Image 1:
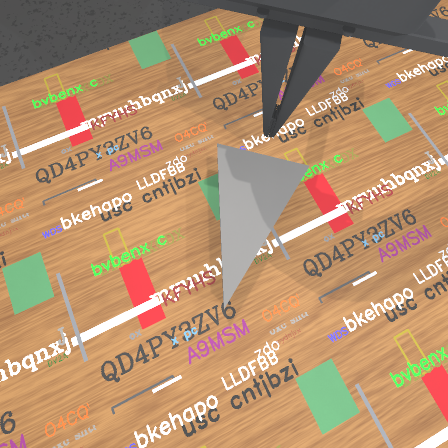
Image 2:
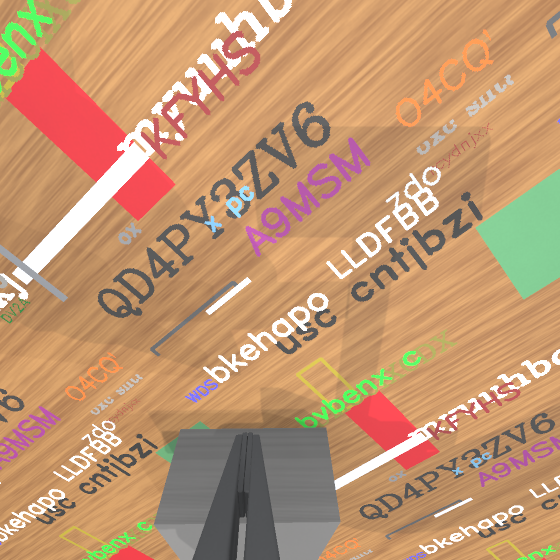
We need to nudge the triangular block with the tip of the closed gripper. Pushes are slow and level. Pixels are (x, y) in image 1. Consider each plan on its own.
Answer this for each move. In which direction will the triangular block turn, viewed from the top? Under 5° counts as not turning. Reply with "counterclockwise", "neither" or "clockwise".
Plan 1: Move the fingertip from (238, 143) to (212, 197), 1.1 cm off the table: counterclockwise
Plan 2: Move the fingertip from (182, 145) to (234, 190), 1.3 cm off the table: clockwise
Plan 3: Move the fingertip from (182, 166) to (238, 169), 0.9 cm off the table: clockwise
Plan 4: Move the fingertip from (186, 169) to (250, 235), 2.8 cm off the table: counterclockwise
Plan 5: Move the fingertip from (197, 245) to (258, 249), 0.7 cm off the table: counterclockwise
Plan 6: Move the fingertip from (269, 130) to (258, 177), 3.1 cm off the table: neither
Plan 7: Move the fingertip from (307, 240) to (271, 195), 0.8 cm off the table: counterclockwise
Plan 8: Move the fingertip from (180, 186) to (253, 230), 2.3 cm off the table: counterclockwise
